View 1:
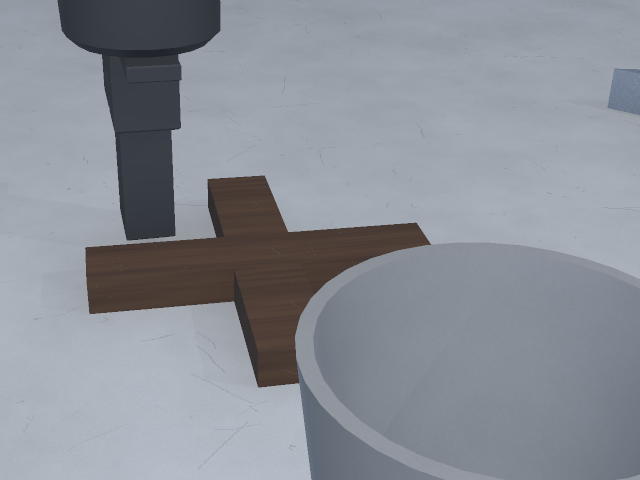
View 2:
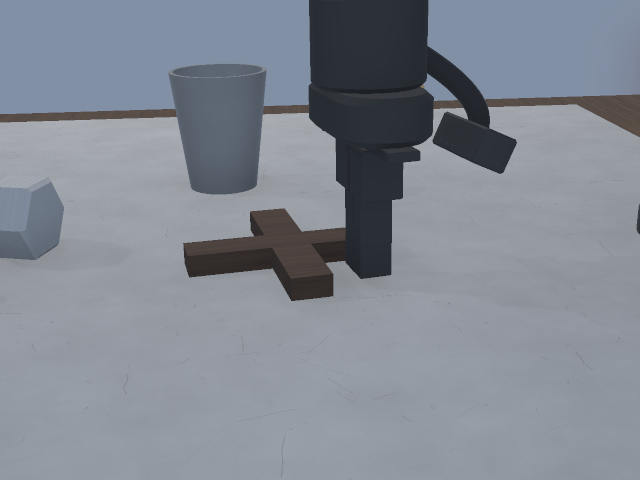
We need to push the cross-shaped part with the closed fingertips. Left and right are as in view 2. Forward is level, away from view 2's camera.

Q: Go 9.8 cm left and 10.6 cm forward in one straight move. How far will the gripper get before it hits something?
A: About 2.2 cm
